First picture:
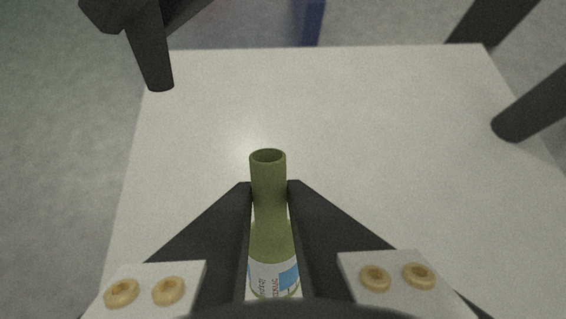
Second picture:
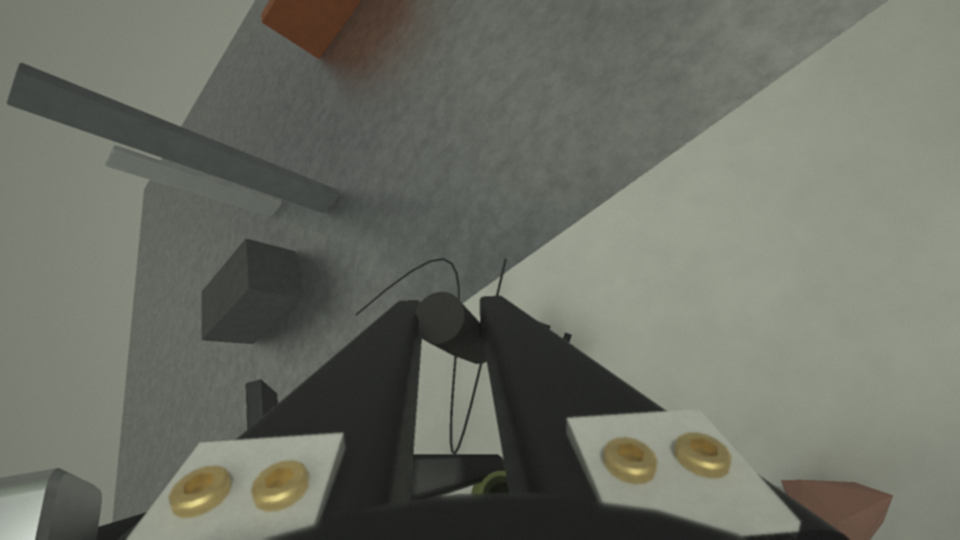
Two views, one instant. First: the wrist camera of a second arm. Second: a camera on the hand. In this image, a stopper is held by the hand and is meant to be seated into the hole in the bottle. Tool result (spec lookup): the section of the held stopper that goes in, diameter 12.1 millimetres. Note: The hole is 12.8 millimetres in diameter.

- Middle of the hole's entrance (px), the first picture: (267, 155)
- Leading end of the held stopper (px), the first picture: (161, 86)
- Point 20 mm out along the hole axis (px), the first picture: (264, 107)
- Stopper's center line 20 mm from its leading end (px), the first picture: (145, 29)
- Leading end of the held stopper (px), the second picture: (479, 348)
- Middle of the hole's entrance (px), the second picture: (502, 497)
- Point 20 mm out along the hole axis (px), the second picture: (500, 495)
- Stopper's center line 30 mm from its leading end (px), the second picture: (445, 322)
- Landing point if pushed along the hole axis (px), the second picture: (484, 374)
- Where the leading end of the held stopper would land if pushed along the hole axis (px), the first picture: (176, 152)

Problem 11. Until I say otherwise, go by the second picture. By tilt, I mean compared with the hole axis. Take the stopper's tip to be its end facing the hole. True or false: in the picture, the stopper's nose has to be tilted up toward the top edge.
False

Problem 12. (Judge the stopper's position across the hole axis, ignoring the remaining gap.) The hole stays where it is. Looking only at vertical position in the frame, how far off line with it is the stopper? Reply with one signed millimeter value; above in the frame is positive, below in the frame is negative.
+39.6 mm

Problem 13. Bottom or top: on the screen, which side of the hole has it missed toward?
top

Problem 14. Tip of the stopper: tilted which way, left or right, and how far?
12° to the right
